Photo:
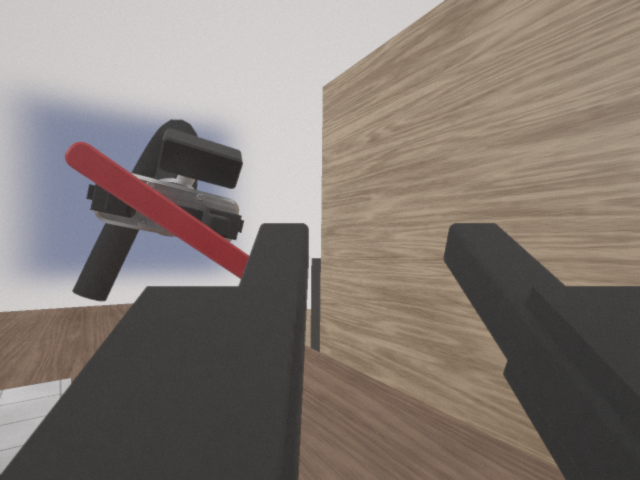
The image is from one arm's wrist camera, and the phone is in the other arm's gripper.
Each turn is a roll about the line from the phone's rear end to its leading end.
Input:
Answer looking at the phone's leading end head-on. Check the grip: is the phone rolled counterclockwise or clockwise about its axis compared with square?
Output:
clockwise
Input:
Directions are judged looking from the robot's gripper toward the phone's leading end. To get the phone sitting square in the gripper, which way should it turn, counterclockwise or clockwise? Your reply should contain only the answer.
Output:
clockwise
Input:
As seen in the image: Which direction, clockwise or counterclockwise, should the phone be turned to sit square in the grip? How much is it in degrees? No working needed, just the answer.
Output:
23 degrees counterclockwise
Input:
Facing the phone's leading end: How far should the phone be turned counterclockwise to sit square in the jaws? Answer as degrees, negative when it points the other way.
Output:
23
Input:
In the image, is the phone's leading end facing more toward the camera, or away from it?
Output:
toward
